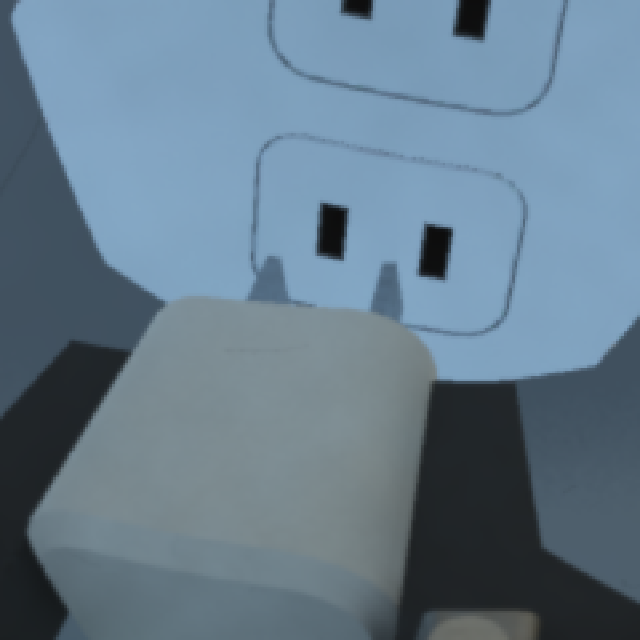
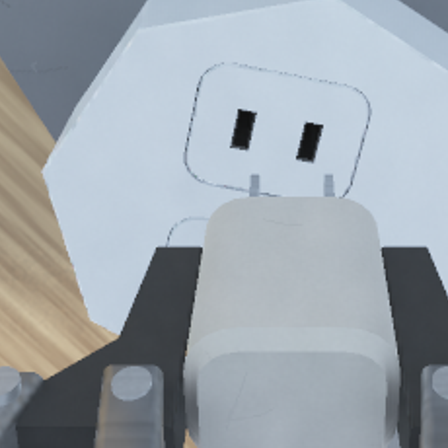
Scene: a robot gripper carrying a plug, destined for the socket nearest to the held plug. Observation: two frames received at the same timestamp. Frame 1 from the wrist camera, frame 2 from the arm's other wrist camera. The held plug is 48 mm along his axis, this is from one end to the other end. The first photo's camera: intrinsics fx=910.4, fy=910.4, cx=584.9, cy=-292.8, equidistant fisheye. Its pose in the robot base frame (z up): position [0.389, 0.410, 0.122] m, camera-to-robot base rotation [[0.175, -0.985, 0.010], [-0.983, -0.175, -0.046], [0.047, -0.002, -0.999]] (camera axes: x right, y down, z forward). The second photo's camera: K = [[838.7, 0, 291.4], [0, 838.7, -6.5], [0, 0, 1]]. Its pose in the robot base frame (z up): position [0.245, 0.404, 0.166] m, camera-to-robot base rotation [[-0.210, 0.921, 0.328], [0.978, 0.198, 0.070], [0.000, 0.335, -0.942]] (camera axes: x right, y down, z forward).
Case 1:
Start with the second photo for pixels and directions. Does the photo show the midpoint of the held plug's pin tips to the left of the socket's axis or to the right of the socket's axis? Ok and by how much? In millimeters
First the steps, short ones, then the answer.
Leading end at x=291, y=189, socket at x=276, y=136
Gap along the axis ≈ 13.0 mm
Pushed straight in, it lands at x=291, y=151
Its miss has a component of 15.6 px to the right
Scale that way ≈ 5.3 px/mm
Offset = 15.6 / 5.3 = 2.9 mm
Answer: right, 2.9 mm

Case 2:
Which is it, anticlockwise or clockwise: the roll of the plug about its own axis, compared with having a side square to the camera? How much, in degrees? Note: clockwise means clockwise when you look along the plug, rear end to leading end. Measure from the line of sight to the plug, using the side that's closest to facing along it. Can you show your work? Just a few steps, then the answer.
Across its leading end, its midline runs from x=251, y=189 to x=332, y=189
Square to the camera, that would run from x=251, y=189 to x=332, y=189
So it's rolled about 0°
Answer: 0°

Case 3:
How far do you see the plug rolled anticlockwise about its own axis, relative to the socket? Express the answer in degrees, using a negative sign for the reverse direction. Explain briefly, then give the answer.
Across its leading end, its midline runs from x=251, y=189 to x=332, y=189
Matched to the socket, that would run from x=252, y=181 to x=331, y=196
So it's rolled about 12° anticlockwise
Answer: 12

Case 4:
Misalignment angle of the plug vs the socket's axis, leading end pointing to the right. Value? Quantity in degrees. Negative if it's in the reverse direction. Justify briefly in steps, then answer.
Leading end at x=291, y=189
30 mm back along its center line: x=291, y=307
If it were straight, that would be at x=291, y=307
The difference has a component of 0.0 px to the left
At about 7.1 px/mm, that's 0.0 / 7.1 = 0.0 mm
Its rear end leans asin(0.0 / 30) = 0° that way
Answer: 0
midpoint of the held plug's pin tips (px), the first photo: x=335, y=281
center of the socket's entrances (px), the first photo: x=383, y=242
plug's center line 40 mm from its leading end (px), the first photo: x=240, y=560
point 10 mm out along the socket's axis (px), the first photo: x=370, y=289
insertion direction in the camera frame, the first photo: [-0.05, 0.00, 1.00]
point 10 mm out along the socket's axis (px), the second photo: x=275, y=164
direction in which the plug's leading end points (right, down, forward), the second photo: [0.00, -0.34, 0.94]
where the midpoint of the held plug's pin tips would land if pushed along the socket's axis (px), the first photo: x=356, y=221

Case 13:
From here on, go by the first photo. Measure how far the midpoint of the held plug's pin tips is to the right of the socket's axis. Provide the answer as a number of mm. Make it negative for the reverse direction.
-3.8

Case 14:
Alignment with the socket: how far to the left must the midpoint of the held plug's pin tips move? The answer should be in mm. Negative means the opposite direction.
-3.8
